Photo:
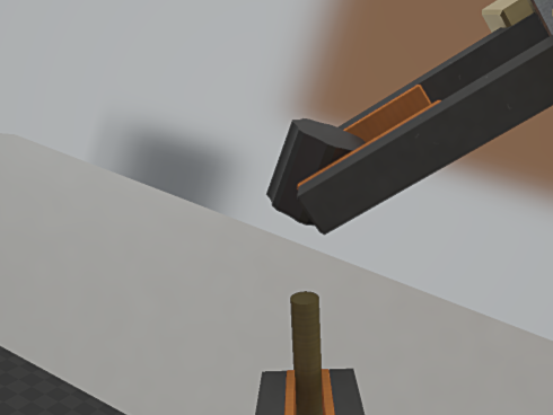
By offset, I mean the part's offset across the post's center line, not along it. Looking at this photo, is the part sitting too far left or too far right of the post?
It's sitting too far right.

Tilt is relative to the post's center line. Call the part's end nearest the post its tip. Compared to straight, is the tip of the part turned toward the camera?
No

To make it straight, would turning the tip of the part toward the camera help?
Yes

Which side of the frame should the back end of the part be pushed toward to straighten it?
Left

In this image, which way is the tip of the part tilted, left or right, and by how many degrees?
Left, 21 degrees

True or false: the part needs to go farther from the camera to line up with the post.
False
